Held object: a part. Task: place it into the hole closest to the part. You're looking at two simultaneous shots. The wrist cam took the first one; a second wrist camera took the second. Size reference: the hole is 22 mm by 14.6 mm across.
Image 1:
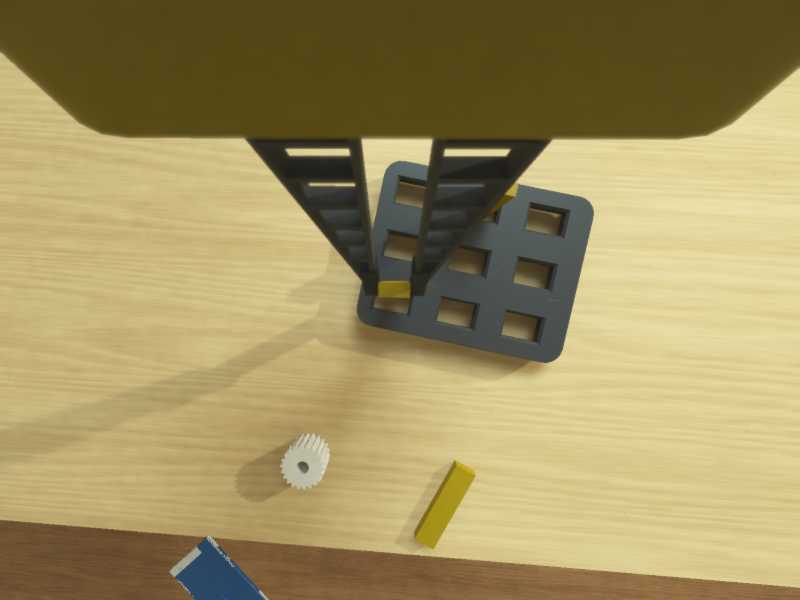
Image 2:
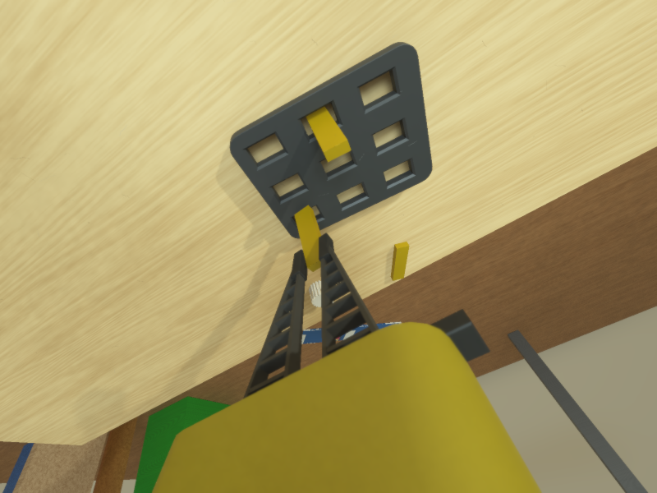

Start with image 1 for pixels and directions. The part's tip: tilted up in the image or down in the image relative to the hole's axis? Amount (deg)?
Up, 1.3 degrees
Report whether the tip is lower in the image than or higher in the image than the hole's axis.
Higher
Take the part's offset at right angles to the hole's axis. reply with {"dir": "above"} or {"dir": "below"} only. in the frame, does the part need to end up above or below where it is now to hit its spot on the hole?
{"dir": "below"}
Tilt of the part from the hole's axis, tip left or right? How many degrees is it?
Right, 0.7 degrees
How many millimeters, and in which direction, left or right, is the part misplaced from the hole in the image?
2 mm, right
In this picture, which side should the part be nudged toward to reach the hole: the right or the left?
It should be nudged toward the left.
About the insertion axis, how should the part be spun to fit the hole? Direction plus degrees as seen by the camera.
CW 11.1°
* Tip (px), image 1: (395, 286)
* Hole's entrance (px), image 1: (392, 300)
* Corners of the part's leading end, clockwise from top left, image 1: (384, 280), (407, 281), (407, 292), (384, 291)
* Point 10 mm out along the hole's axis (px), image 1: (392, 300)
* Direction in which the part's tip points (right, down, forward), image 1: [0.04, -0.06, 1.00]
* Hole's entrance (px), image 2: (307, 218)
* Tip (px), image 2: (303, 212)
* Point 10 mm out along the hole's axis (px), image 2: (309, 226)
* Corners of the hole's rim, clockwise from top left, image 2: (291, 218), (315, 206), (322, 218), (299, 229)
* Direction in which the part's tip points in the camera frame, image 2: [-0.21, -0.70, 0.69]
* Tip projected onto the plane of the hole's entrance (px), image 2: (303, 211)
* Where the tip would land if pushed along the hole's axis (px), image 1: (395, 286)
